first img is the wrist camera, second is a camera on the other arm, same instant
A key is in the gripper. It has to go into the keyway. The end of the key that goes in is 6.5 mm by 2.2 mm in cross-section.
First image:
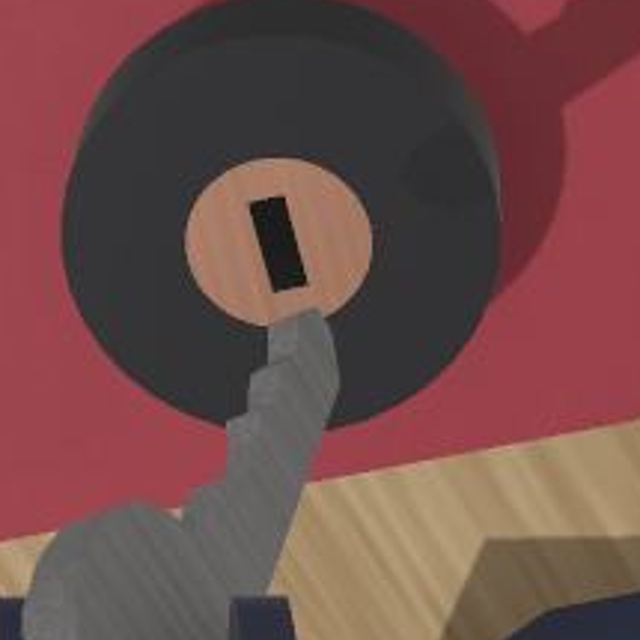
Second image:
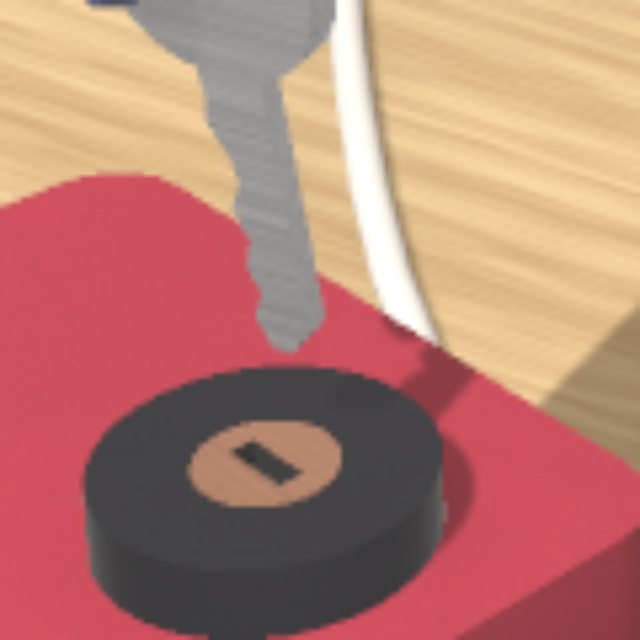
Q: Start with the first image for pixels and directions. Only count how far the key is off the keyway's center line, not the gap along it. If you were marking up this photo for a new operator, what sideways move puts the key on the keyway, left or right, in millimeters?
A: Left, 2.6 mm

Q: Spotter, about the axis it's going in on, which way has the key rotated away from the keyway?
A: Counterclockwise

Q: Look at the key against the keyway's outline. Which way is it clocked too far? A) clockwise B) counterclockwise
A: B

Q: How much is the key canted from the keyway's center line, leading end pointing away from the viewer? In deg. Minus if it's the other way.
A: -3.0
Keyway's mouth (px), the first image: [278, 244]
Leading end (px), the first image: [309, 324]
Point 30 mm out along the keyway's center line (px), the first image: [250, 475]
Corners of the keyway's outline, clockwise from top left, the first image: [247, 202], [284, 194], [309, 285], [272, 292]
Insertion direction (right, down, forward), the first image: [0.13, -0.55, 0.83]
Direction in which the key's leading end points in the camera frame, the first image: [0.27, -0.57, 0.78]
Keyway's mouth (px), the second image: [266, 463]
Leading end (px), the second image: [291, 343]
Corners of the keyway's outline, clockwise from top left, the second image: [229, 452], [254, 440], [304, 473], [279, 486]
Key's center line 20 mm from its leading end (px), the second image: [253, 158]
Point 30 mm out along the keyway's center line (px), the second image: [254, 167]
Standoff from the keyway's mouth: 1.16 cm
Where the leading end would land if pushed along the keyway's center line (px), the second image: [295, 453]
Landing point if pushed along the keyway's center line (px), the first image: [317, 243]

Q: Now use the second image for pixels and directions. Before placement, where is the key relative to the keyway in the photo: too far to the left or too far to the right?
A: It's too far to the right.

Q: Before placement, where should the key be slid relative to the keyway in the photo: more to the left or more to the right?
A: It should be slid more to the left.

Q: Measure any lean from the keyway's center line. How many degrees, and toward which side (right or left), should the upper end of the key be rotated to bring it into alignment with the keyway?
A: 7.0° to the right

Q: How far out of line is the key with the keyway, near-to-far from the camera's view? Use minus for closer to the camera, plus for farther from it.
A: +1.1 mm
